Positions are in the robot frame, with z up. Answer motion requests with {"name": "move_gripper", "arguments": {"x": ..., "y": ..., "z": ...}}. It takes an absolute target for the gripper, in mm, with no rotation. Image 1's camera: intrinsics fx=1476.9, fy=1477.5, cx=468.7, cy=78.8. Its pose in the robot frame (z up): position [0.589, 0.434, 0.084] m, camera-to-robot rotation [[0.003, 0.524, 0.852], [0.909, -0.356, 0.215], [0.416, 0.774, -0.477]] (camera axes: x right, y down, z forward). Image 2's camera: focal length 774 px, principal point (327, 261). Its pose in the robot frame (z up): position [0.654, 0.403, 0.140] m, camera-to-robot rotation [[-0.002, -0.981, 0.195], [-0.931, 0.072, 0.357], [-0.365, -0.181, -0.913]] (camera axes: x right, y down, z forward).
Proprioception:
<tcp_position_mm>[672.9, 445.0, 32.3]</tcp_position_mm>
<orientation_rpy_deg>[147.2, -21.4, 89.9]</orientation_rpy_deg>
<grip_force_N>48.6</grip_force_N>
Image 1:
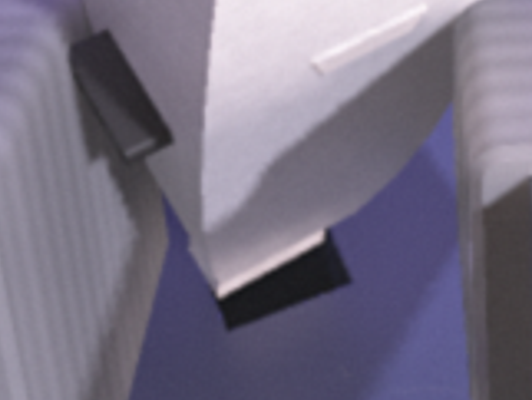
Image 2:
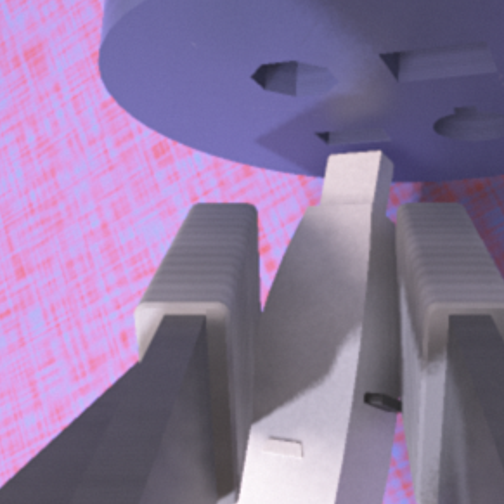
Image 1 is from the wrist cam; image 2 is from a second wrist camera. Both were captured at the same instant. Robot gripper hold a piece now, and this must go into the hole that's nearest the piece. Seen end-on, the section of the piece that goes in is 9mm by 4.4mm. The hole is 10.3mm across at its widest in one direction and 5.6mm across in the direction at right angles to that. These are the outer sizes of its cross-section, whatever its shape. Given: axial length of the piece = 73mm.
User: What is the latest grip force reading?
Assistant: 48.6 N
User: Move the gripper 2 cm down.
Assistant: {"name": "move_gripper", "arguments": {"x": 672.9, "y": 445.0, "z": 12.3}}
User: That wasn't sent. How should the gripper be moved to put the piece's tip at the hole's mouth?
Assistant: {"name": "move_gripper", "arguments": {"x": 676.1, "y": 445.8, "z": 33.7}}
